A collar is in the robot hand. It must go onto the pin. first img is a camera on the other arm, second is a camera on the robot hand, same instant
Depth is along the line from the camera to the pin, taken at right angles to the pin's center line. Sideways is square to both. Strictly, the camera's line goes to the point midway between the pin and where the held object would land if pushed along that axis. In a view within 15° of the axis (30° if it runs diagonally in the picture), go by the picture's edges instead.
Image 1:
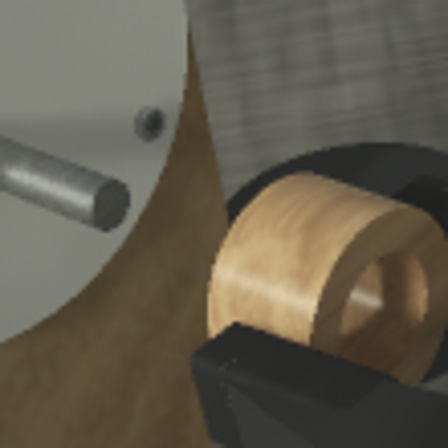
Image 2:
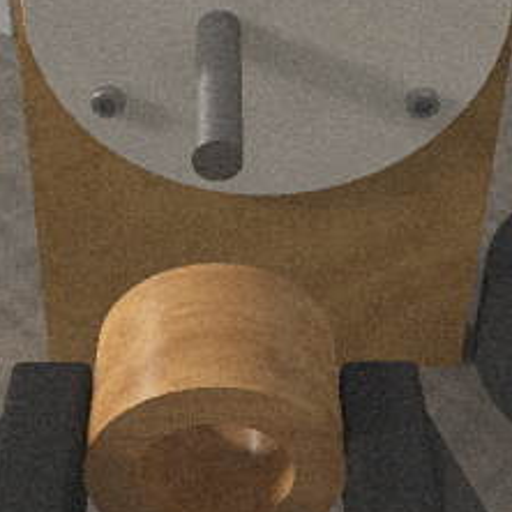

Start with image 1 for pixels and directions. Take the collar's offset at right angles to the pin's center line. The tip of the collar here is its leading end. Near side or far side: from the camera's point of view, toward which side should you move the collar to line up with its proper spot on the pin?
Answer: Near side
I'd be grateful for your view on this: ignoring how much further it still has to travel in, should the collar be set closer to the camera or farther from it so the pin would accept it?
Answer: closer
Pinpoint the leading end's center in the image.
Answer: (282, 277)
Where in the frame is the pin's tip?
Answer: (110, 205)
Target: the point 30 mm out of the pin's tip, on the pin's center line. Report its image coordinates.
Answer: (259, 263)
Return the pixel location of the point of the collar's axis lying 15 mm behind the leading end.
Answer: (368, 310)
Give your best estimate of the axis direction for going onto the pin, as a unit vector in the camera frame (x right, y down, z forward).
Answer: [-0.76, -0.15, 0.63]
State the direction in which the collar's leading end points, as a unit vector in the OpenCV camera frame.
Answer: [-0.76, -0.15, 0.63]
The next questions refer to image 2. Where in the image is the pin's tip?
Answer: (217, 161)
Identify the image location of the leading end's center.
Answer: (216, 347)
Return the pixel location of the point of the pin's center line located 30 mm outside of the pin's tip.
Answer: (216, 317)
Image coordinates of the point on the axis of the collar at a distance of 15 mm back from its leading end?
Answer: (215, 454)
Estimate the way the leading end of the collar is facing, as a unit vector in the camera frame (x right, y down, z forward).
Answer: [-0.02, -0.51, 0.86]
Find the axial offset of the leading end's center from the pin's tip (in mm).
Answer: 34.0 mm
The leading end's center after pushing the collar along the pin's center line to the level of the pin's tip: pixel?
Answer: (217, 165)
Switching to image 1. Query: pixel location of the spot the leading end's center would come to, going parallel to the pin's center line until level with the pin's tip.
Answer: (112, 210)
